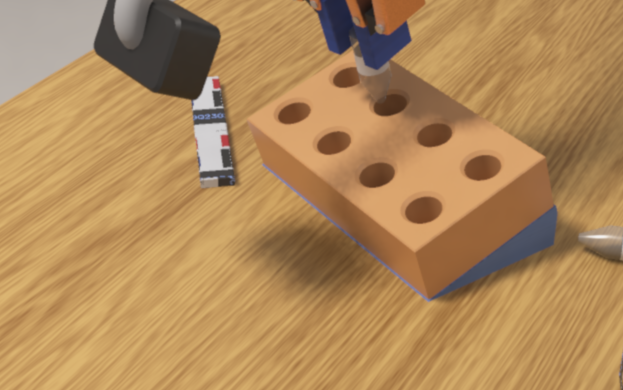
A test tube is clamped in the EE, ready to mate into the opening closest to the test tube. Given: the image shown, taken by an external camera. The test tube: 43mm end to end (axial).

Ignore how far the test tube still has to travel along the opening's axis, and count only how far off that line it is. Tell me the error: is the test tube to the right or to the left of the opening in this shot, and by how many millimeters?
To the left, 4.0 millimeters

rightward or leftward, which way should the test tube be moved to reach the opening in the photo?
rightward

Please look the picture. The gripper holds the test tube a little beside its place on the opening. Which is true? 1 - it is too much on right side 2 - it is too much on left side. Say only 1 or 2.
2

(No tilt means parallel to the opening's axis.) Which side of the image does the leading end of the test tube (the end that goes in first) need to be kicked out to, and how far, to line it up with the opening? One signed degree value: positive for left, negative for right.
-3°

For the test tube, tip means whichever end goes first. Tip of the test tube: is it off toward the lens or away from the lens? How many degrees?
Toward the lens, 4°
